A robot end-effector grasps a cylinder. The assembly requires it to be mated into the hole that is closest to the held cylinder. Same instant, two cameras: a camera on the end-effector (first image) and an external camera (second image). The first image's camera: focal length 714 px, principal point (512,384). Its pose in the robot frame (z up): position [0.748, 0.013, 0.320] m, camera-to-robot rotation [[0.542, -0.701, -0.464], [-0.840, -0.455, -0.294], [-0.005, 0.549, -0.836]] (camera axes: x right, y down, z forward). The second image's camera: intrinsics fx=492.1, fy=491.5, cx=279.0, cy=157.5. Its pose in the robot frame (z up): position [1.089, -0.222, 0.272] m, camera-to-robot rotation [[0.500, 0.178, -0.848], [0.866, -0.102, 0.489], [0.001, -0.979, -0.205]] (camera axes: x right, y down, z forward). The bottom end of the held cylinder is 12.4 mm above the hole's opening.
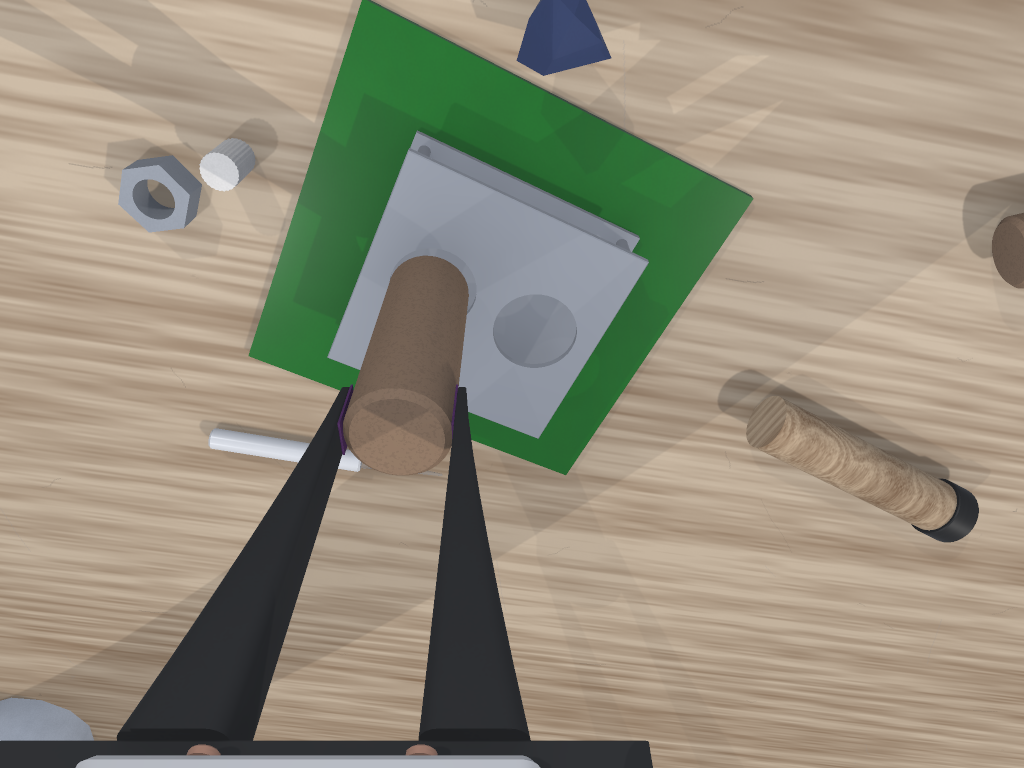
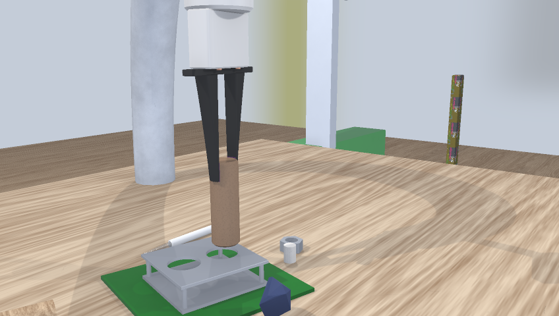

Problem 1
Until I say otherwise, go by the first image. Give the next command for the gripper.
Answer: Move the cylinder 5.2 mm away from the camera. Then guide it straight in.

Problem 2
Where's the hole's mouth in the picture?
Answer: (433,289)

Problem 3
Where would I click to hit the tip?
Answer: (429,290)

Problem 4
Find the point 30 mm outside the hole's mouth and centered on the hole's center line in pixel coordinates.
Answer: (425,325)

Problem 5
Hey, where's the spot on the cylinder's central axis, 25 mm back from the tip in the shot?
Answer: (422,322)

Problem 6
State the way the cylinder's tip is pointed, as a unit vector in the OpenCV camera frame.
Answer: [0.00, -0.55, 0.83]

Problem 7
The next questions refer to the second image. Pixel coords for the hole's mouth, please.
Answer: (222,252)

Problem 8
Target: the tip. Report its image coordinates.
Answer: (226,242)

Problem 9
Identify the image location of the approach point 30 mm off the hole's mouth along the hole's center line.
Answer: (221,226)

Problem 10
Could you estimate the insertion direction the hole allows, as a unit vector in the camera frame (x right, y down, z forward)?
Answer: [0.00, 0.98, 0.21]

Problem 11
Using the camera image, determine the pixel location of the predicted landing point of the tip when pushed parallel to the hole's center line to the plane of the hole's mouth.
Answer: (226,253)

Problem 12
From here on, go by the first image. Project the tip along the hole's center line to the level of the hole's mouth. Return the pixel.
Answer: (432,276)
